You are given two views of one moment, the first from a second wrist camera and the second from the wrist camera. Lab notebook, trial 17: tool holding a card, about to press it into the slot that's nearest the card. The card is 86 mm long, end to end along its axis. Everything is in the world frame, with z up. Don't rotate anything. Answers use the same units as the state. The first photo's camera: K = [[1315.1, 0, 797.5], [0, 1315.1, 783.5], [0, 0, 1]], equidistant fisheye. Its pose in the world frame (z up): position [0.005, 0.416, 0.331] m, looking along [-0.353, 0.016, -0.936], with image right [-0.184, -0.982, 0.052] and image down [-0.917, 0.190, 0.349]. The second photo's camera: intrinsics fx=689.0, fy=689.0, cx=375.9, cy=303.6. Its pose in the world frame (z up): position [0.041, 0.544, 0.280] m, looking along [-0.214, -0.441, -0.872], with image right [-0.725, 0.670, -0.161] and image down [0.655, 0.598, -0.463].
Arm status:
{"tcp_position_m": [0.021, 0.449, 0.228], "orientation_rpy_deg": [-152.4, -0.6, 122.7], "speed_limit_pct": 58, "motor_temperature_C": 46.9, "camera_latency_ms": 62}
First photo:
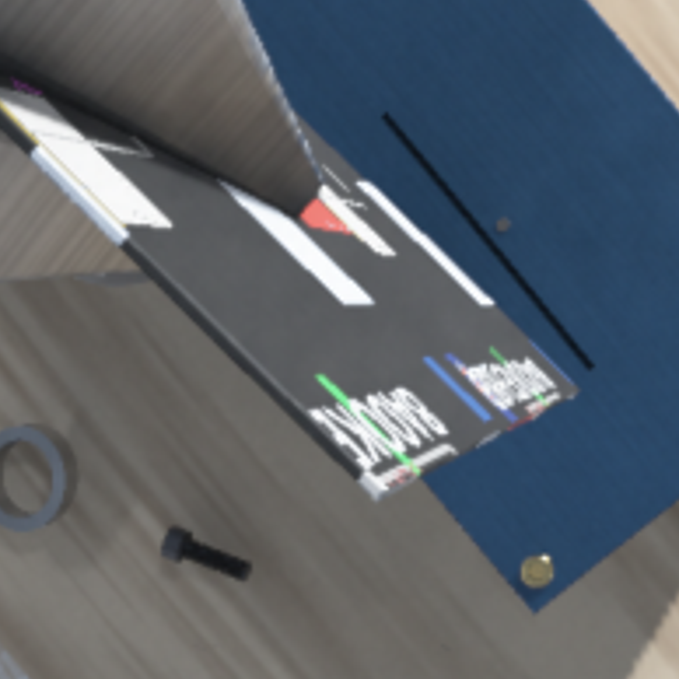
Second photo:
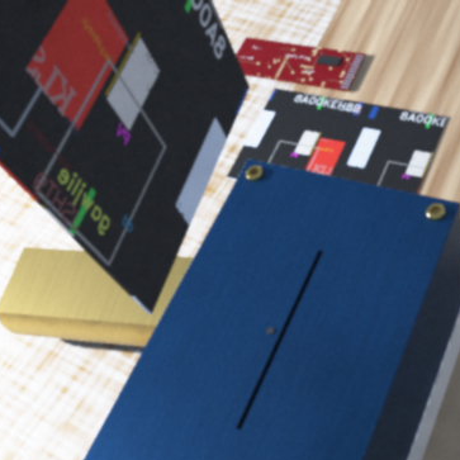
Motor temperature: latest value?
46.9 C
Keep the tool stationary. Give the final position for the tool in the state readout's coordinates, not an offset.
[0.021, 0.449, 0.228]
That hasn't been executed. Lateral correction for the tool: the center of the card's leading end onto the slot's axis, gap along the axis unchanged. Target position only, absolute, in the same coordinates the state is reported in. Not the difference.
[0.024, 0.451, 0.228]
